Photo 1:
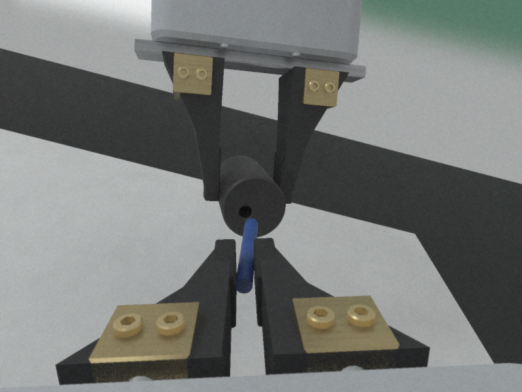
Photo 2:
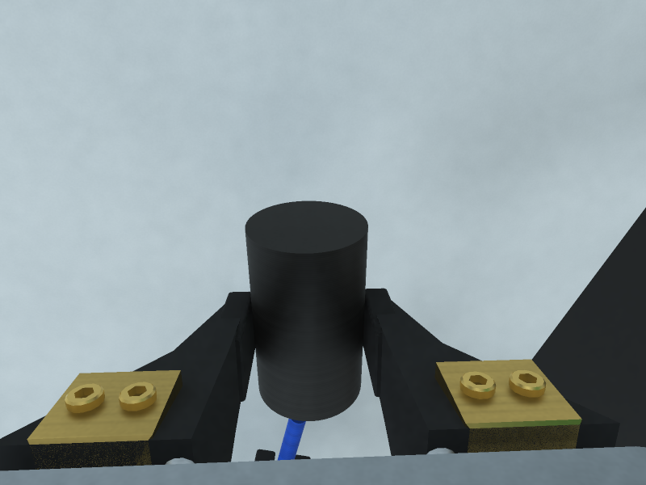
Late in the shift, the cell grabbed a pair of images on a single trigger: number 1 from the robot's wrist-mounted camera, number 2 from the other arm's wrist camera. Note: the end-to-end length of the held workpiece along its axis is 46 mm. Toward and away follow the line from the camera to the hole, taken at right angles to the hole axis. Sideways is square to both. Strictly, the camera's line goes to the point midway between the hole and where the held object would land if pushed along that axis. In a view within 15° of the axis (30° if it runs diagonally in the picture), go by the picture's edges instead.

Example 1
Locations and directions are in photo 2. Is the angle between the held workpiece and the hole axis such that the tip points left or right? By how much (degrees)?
right, 12°

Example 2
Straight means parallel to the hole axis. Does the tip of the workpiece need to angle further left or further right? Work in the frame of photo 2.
Further left

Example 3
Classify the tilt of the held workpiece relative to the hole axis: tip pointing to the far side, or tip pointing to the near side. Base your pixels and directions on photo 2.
near side

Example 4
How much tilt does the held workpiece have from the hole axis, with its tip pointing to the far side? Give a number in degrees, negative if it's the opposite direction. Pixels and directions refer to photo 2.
-6

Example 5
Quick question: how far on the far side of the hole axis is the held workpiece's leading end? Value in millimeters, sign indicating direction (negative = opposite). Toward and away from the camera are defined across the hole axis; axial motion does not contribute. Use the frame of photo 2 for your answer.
0.0

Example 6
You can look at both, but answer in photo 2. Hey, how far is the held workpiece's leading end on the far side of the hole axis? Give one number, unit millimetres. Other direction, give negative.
0.0
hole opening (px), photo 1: [245, 212]
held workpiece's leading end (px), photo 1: [251, 224]
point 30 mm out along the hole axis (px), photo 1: [257, 237]
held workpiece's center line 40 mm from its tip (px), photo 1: [244, 276]
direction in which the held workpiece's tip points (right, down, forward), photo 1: [0.02, -0.36, 0.93]
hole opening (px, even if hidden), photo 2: [296, 378]
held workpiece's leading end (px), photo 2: [298, 415]
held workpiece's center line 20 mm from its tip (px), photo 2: [287, 453]
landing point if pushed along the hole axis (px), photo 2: [297, 378]
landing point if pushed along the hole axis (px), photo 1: [245, 212]
